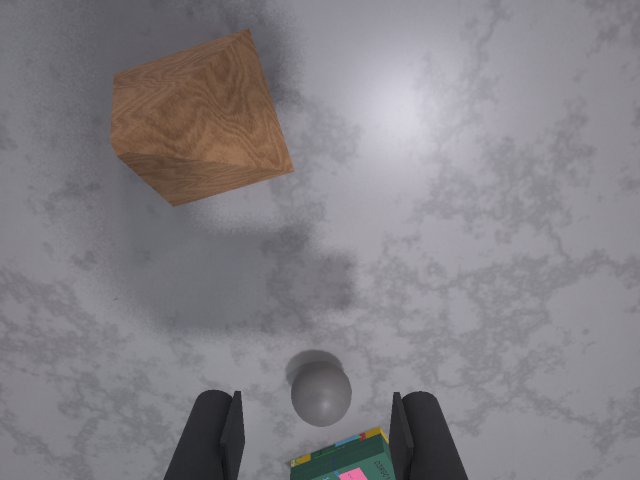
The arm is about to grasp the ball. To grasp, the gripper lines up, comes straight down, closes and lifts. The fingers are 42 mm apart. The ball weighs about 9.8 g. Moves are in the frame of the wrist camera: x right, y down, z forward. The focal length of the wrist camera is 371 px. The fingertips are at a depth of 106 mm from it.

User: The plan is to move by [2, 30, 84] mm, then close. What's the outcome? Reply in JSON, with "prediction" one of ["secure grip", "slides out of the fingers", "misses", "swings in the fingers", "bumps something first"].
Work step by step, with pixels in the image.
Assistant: Open fingertips: [280, 397] and [362, 397]
Their height above the table: 18 mm
Way in: clear.
The fingers overlap it by 13 mm from their tips.
Width at the pads: 30 mm
Once gripped, the pads press on it about 10° from head-on.
Weight: about 9.8 g
Center of mass: [321, 392], 1 mm horizontally from the middle of where it's gripped
The pads can hold that.
Answer: {"prediction": "secure grip"}

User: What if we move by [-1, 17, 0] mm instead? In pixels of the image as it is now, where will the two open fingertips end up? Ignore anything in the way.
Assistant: [239, 475] and [386, 475]

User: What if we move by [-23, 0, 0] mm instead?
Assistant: [163, 416] and [310, 417]

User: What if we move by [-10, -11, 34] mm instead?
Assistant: [236, 344] and [348, 345]

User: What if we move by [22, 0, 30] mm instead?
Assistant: [319, 377] and [434, 378]

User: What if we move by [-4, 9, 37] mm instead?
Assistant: [253, 392] and [362, 393]

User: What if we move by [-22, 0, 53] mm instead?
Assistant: [218, 357] and [316, 358]
